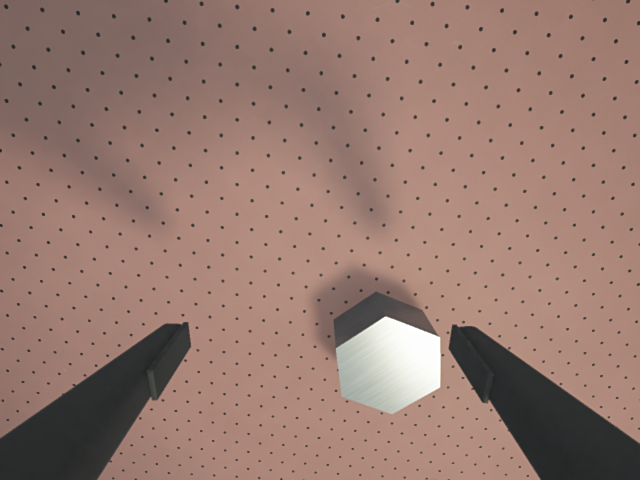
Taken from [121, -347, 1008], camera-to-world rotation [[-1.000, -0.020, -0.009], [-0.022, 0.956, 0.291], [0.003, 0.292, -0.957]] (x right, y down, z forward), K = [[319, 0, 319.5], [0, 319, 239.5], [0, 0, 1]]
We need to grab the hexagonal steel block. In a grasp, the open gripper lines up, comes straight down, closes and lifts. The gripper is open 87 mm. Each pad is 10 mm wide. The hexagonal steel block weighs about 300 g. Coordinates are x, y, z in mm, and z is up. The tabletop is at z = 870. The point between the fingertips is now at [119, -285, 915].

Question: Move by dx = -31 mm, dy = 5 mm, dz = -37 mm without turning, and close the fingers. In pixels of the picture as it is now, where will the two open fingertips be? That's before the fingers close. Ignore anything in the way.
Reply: [292, 298] and [484, 300]

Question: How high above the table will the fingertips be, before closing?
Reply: 8 mm

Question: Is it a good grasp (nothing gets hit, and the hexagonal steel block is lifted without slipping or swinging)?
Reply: No.
